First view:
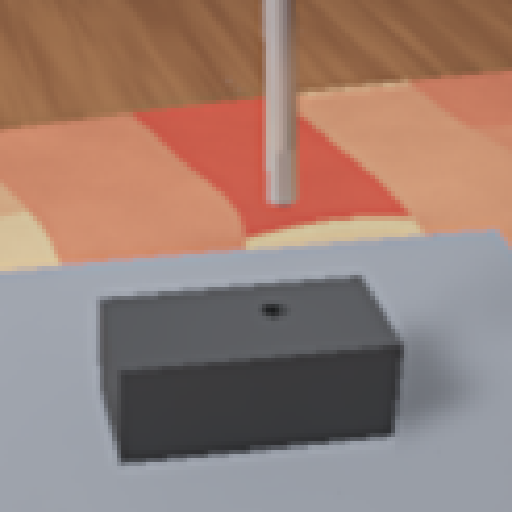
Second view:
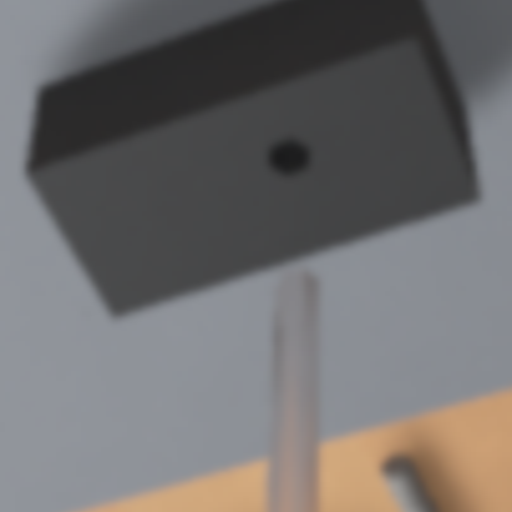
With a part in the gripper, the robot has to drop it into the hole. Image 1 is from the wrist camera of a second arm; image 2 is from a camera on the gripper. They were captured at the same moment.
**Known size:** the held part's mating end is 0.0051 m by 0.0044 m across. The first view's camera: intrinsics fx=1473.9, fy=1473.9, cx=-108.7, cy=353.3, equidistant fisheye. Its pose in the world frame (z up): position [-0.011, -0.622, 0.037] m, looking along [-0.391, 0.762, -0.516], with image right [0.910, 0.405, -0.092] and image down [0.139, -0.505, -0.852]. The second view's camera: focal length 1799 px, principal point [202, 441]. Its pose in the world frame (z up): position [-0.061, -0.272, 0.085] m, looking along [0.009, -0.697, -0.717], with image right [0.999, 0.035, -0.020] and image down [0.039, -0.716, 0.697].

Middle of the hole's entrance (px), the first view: [275, 310]
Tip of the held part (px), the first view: [282, 201]
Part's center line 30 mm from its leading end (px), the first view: [281, 29]
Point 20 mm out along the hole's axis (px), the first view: [279, 208]
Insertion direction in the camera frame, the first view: [0.09, 0.85, 0.52]
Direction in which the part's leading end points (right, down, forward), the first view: [0.11, 0.87, 0.48]
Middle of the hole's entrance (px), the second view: [289, 157]
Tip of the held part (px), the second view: [298, 283]
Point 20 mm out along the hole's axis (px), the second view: [291, 260]
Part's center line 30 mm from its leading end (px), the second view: [293, 466]
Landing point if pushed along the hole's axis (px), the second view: [294, 168]
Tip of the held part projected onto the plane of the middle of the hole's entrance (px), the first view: [277, 315]
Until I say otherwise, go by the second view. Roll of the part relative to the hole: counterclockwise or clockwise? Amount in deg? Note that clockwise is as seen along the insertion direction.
Can't tell exactly from this view: probably between 19° clockwise and 16° counterclockwise. I'd look again from closer, or from another side.
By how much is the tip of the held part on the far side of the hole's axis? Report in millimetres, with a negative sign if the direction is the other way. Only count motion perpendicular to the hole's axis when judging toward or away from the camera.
1.6
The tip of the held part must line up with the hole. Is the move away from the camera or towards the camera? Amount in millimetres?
Towards, 1.6 mm
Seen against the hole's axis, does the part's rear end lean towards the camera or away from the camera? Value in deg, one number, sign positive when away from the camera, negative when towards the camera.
-2
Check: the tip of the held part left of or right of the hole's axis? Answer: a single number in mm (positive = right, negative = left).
0.7
